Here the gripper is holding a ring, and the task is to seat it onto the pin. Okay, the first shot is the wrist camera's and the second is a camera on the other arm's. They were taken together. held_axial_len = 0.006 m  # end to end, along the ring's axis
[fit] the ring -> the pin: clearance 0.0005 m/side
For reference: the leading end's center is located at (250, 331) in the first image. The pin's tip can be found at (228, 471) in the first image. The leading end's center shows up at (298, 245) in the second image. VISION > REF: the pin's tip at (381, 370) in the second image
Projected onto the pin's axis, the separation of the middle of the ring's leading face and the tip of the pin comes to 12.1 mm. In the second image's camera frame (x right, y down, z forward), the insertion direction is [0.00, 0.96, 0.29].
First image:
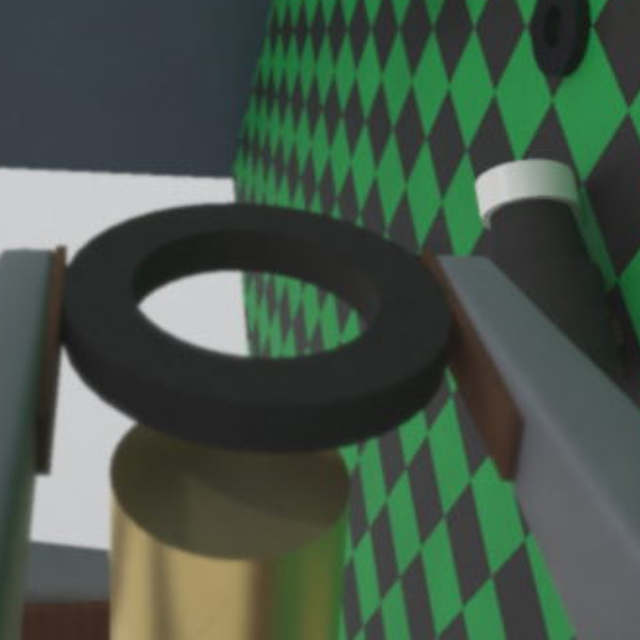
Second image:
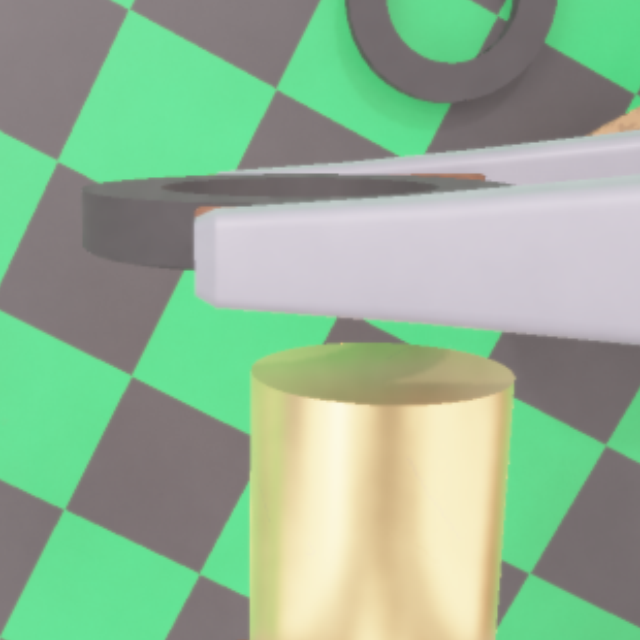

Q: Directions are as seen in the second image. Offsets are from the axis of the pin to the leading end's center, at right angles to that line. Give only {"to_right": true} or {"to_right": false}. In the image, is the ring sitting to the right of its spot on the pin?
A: {"to_right": false}
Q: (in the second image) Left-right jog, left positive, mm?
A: -8.5 mm
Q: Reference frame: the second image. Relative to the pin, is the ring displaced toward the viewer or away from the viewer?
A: Away from the viewer
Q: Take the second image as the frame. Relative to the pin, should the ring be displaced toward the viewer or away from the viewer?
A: Toward the viewer
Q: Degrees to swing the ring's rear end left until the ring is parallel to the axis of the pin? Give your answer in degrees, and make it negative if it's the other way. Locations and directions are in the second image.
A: 0
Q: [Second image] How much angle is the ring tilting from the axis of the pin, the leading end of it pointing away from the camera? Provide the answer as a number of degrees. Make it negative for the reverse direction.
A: -1
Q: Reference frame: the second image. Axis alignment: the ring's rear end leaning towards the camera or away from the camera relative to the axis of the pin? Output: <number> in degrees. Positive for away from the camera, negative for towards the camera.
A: 1
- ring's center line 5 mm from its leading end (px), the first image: (253, 292)
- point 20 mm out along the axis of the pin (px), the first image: (234, 310)
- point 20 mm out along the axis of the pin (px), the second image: (389, 165)
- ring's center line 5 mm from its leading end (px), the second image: (298, 193)
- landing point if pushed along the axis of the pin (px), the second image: (296, 364)
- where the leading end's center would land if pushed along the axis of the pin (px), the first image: (247, 422)
